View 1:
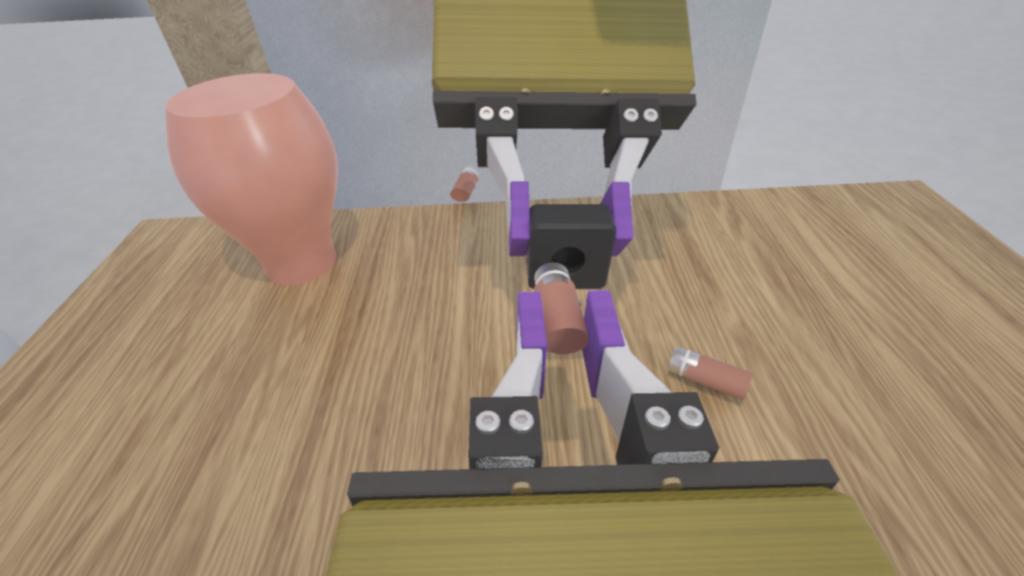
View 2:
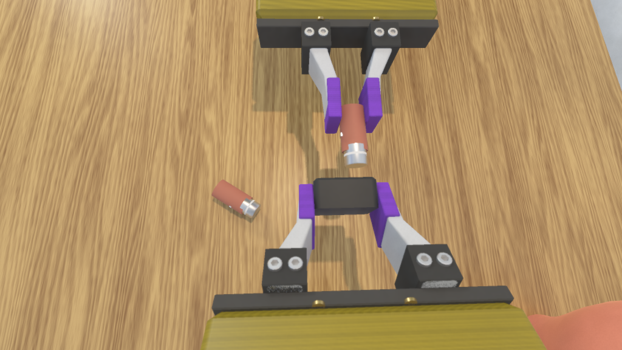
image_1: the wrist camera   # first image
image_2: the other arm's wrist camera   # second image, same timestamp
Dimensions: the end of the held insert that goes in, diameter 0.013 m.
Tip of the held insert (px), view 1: (551, 276)
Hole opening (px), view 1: (568, 261)
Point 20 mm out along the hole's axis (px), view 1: (574, 294)
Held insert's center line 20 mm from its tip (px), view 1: (558, 310)
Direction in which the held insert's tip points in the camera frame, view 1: [-0.07, -0.61, 0.79]
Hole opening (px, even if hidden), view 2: (343, 183)
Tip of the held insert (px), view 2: (356, 165)
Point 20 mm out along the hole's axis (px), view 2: (341, 150)
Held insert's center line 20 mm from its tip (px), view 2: (353, 132)
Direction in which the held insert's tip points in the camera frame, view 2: [0.06, 0.98, -0.20]
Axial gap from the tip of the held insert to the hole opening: 10 mm
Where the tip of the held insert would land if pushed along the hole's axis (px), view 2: (357, 183)
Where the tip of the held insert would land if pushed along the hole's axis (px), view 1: (548, 260)
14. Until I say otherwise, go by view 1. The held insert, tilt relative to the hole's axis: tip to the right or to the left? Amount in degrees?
2° left
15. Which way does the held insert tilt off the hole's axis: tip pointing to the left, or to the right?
Left
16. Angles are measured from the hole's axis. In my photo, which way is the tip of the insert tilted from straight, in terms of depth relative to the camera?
Away from the camera
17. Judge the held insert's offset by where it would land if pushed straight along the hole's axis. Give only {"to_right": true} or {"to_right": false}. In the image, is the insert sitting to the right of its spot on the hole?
{"to_right": false}
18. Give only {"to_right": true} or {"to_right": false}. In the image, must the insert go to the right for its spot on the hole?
{"to_right": true}
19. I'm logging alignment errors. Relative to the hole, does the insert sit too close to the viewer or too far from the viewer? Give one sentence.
It sits too close to the viewer.
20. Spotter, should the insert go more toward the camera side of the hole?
No
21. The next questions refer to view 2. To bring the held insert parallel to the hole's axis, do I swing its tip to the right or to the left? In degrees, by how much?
2° left
